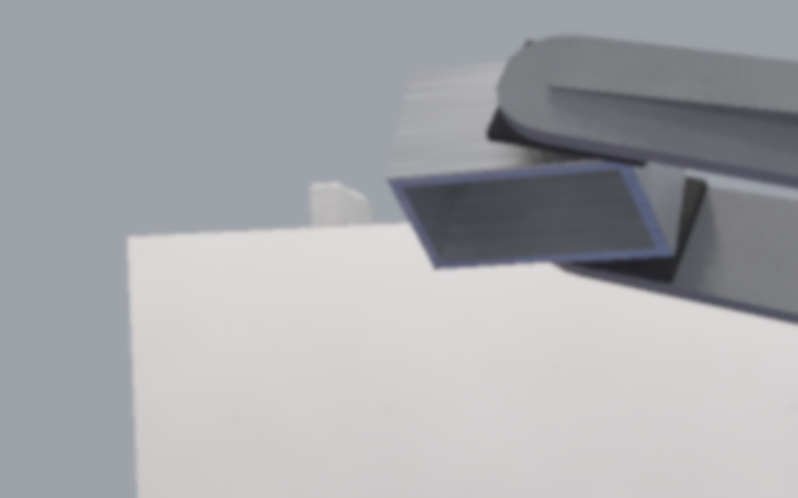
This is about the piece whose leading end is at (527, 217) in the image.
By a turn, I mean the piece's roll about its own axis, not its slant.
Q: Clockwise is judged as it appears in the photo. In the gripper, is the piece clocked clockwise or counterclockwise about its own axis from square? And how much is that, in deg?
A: counterclockwise, 9°
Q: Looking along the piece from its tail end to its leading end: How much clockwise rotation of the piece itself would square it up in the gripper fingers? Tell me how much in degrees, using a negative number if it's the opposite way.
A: -9
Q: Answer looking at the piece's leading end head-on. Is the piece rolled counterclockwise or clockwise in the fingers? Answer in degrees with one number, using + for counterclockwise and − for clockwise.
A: 9
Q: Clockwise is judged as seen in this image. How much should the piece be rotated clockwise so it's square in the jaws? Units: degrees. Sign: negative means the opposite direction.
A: 9
